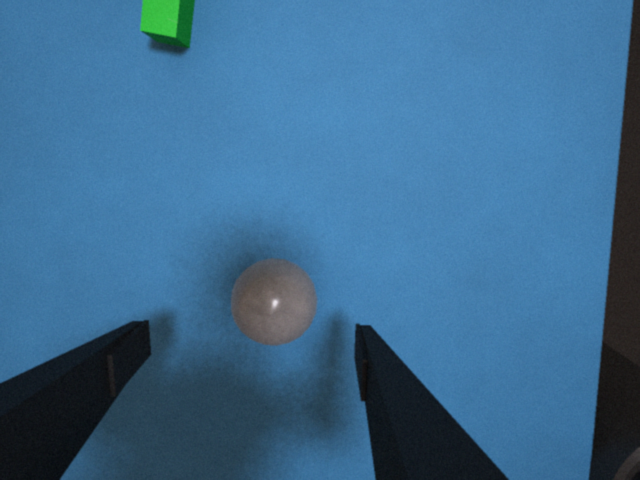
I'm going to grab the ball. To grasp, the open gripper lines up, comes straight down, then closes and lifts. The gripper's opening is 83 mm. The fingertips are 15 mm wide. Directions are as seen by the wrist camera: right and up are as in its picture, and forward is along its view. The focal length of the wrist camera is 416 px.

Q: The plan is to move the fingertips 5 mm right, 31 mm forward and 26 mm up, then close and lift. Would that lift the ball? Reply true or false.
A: false

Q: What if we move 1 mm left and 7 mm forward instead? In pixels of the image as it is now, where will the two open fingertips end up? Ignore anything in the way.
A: (155, 332) and (351, 336)

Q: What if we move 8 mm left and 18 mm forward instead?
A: (148, 327) and (333, 331)

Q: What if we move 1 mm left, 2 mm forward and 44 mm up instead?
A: (149, 227) and (351, 231)

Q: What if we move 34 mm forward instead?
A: (178, 320) and (348, 323)
